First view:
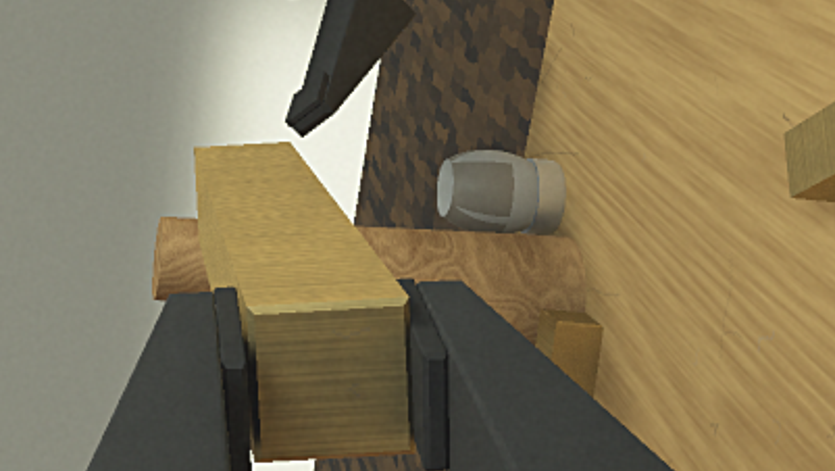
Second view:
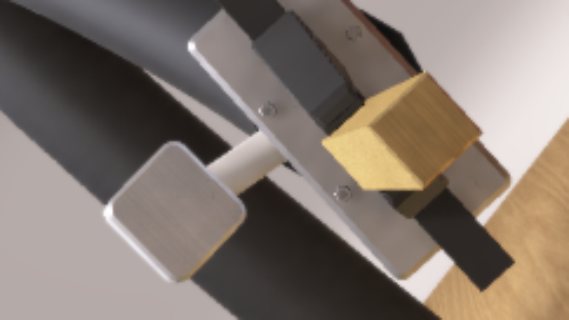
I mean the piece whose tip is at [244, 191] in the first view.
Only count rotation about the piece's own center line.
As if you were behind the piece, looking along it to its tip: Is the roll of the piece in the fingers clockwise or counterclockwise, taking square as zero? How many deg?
0 degrees
